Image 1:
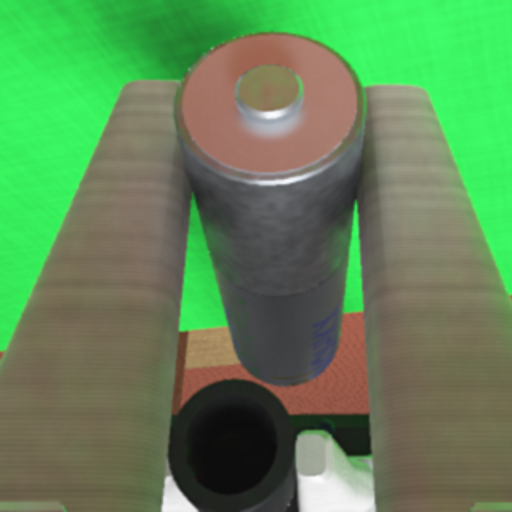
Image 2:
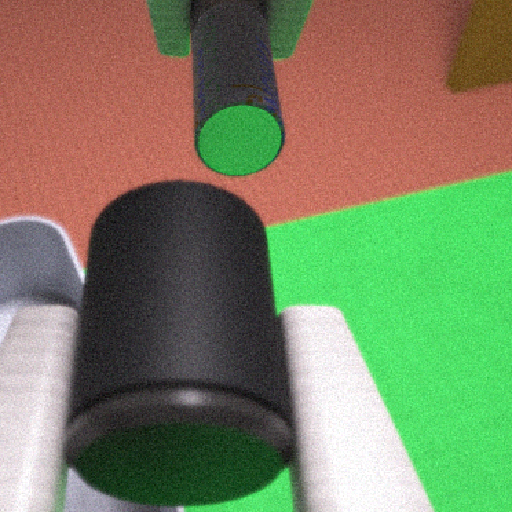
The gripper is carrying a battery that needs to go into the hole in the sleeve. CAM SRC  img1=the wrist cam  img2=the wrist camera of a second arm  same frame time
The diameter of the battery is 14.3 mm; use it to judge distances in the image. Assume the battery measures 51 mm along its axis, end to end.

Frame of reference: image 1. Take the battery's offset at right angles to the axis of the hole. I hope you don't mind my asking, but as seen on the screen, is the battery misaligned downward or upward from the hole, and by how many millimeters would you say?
Upward, 7.6 mm
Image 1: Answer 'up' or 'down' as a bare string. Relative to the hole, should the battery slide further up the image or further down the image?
down
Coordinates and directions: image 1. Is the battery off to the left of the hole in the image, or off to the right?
It's off to the right.
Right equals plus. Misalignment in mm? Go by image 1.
9.5 mm
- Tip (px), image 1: (286, 332)
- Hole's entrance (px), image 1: (231, 443)
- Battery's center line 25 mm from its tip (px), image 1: (280, 248)
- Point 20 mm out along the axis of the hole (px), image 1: (218, 412)
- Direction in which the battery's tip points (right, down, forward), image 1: [0.01, 0.58, 0.82]
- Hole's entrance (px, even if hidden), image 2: (178, 247)
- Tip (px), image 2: (239, 142)
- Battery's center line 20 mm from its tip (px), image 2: (232, 71)
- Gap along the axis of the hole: 30.1 mm
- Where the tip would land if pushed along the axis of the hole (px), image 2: (253, 289)
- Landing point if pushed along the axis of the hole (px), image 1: (290, 394)
